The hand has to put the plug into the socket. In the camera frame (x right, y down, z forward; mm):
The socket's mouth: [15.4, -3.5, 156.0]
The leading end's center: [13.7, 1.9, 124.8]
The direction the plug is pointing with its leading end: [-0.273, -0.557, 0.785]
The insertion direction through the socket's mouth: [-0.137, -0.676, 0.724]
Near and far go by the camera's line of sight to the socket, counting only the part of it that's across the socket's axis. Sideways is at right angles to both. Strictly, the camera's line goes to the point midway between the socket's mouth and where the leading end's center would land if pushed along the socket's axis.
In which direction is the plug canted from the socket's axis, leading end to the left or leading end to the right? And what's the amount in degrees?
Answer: 10 degrees left
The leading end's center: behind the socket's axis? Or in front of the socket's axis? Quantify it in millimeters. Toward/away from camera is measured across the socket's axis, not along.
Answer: 18 mm in front
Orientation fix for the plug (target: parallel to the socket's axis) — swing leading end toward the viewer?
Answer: Yes
